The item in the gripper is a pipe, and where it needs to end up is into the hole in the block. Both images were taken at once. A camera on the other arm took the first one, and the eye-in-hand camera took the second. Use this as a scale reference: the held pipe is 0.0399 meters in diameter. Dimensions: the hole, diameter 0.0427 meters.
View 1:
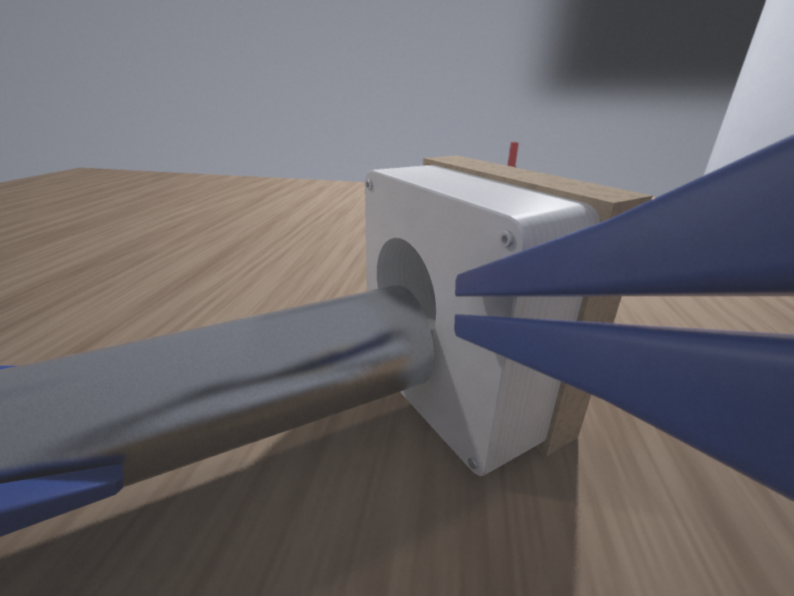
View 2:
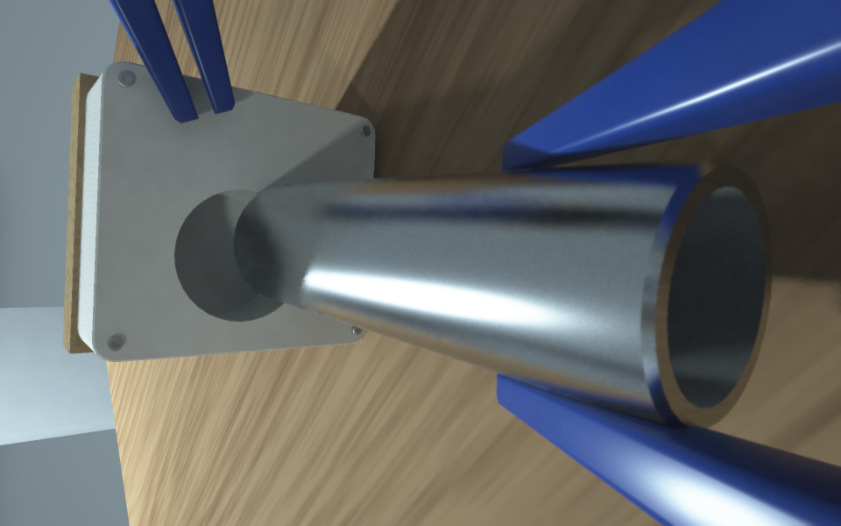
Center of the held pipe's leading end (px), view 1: (406, 334)
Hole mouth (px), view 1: (403, 293)
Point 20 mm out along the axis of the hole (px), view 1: (356, 305)
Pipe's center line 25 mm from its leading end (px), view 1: (346, 351)
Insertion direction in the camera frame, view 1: [0.86, -0.22, 0.47]
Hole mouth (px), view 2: (244, 255)
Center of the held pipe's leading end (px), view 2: (291, 243)
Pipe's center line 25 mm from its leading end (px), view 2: (327, 247)
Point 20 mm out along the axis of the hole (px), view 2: (269, 257)
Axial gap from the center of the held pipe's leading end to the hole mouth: 1 mm
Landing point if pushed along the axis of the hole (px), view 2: (290, 243)
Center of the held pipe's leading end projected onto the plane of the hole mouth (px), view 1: (408, 333)
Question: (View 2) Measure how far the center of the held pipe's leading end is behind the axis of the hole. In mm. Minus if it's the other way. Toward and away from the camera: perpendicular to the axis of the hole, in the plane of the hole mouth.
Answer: +16
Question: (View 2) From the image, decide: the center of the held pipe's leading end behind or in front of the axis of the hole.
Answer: Behind
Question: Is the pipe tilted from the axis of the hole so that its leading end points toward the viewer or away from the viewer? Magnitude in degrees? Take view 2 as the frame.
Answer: 0 degrees
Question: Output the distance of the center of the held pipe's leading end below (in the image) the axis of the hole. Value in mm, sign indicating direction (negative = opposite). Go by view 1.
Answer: +16
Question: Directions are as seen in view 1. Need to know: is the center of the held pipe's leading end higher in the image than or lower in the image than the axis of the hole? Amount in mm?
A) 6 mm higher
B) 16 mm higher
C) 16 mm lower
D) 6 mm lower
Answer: C
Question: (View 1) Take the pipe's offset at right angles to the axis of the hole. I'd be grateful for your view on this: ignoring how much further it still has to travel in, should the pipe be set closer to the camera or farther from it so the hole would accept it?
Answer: closer
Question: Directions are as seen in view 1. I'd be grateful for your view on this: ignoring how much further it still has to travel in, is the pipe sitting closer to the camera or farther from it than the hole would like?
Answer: farther
